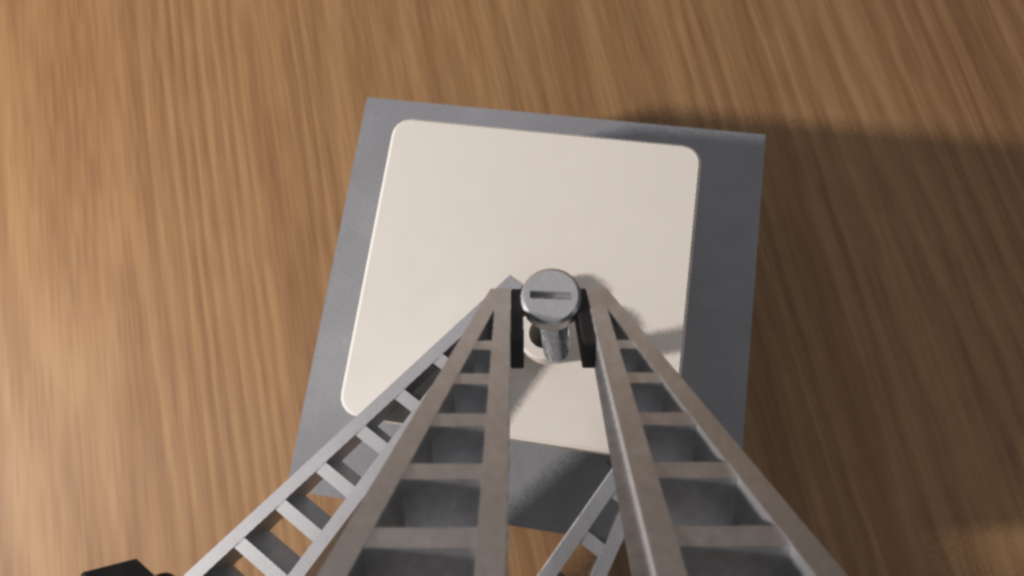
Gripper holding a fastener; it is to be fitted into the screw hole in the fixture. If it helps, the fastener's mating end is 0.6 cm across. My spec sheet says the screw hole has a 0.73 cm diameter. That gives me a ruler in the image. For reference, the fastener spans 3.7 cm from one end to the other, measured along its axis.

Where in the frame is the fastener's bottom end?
(556, 350)
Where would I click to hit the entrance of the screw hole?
(544, 333)
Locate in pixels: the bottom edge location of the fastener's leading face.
(556, 362)
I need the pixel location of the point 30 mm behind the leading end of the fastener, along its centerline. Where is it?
(551, 307)
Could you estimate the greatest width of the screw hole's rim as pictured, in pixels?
31 px
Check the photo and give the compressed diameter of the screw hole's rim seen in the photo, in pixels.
30 px
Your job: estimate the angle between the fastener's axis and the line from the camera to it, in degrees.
16°
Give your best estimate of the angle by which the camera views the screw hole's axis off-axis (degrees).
10°
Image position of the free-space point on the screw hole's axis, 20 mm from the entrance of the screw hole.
(539, 316)
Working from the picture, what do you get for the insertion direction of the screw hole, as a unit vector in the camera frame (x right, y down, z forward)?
[0.08, 0.23, 0.97]
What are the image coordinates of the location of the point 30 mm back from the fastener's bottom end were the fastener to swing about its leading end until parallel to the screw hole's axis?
(551, 327)
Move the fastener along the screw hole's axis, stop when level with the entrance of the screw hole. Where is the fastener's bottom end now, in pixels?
(556, 350)
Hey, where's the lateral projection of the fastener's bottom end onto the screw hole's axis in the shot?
(544, 332)
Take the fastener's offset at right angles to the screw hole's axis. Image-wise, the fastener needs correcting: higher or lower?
Higher
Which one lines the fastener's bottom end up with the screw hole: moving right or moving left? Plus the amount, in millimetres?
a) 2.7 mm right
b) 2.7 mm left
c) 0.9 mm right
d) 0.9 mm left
b
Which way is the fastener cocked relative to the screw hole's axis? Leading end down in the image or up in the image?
down
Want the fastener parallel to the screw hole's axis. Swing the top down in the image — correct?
yes
